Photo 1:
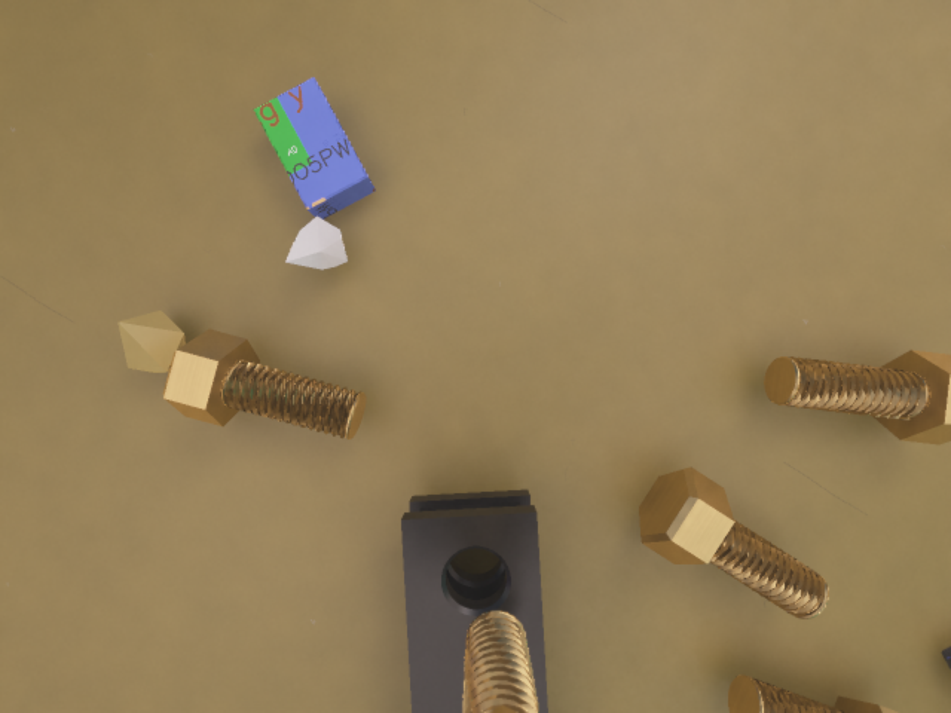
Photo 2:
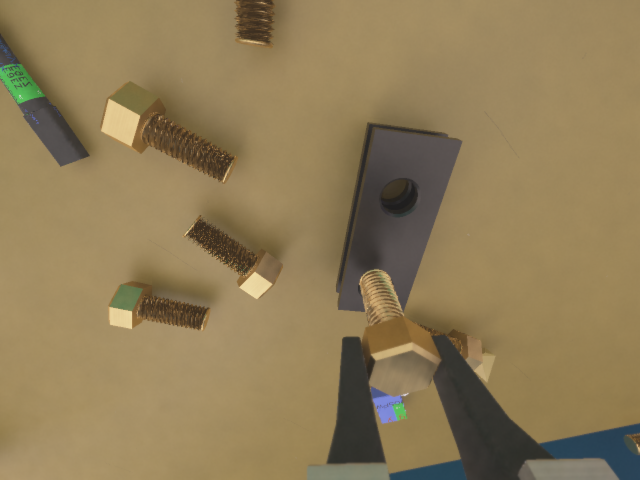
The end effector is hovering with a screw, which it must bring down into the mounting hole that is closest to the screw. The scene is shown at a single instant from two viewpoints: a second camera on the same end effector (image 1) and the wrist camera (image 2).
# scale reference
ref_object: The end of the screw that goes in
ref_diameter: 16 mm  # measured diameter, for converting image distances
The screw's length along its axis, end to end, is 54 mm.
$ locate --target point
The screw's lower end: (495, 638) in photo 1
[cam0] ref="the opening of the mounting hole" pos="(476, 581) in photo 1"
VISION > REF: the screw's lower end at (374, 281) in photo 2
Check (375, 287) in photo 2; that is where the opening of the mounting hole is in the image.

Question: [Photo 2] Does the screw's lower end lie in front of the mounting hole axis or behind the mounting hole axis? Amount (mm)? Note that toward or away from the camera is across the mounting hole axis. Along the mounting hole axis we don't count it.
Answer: in front, 11.6 mm
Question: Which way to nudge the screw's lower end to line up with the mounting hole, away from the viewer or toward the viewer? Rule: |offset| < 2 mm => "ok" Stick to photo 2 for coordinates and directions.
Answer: away
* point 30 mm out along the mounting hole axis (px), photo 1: (476, 652)
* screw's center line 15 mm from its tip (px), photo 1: (498, 680)
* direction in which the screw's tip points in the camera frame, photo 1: [0.00, 0.00, 1.00]
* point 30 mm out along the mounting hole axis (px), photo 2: (387, 327)
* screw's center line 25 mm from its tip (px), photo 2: (384, 315)
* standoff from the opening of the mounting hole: 9.1 mm
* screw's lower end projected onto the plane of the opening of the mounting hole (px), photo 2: (371, 270)
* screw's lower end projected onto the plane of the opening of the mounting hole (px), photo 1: (494, 618)
